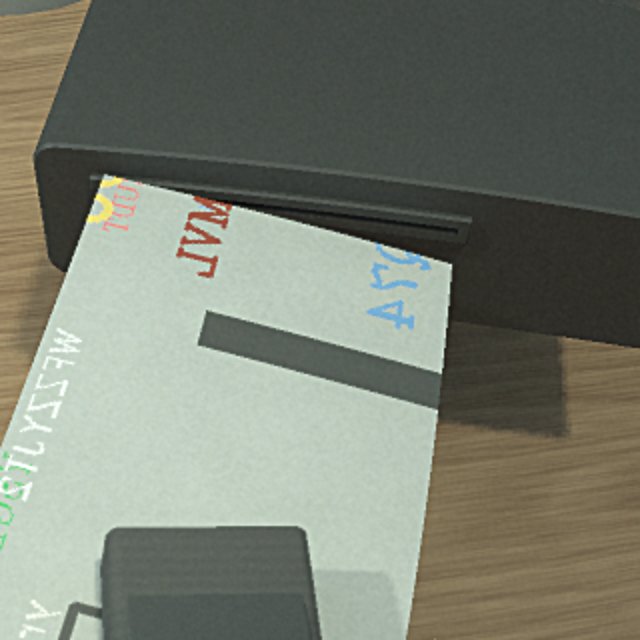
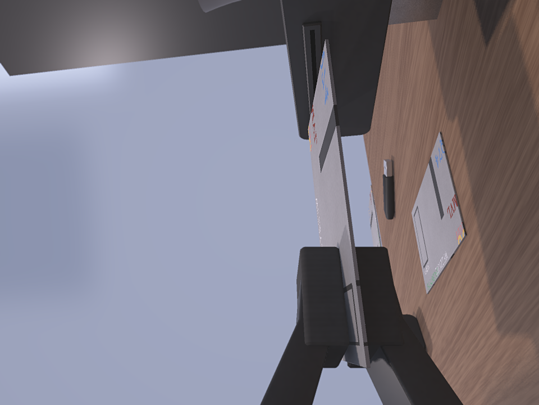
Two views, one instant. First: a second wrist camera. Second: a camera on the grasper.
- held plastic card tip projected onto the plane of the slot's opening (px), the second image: (316, 87)

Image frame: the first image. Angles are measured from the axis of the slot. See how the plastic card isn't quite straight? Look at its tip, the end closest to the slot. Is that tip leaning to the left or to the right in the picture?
Right

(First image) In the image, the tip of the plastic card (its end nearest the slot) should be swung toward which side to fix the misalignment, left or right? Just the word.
left
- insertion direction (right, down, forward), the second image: [-0.03, -0.93, 0.36]

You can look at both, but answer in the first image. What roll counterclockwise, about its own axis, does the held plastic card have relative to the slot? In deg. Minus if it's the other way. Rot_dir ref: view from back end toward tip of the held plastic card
-8

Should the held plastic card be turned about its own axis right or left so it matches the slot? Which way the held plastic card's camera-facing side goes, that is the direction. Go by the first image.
left
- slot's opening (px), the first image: (279, 209)
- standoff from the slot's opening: 1.7 mm
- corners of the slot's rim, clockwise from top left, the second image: (309, 32), (314, 32), (319, 127), (315, 127)

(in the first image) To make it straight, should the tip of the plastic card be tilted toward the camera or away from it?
The tip should be tilted 2° away from the camera.
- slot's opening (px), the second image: (315, 87)
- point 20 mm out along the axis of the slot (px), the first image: (265, 308)
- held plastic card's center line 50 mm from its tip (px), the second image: (332, 235)
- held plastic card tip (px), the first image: (279, 218)
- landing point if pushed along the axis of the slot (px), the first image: (280, 210)
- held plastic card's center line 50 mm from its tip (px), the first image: (209, 507)

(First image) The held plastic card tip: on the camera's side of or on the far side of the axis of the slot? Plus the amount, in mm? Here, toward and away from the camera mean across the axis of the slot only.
far side, 0.2 mm

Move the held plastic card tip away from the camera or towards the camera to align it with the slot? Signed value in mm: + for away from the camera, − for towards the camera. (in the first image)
-0.2
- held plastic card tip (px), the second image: (316, 91)

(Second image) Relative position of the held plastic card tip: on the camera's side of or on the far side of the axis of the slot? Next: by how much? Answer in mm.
camera's side, 0.1 mm

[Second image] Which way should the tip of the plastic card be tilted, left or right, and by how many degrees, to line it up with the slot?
Right, 2 degrees

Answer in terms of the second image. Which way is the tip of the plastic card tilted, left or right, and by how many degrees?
Left, 2 degrees
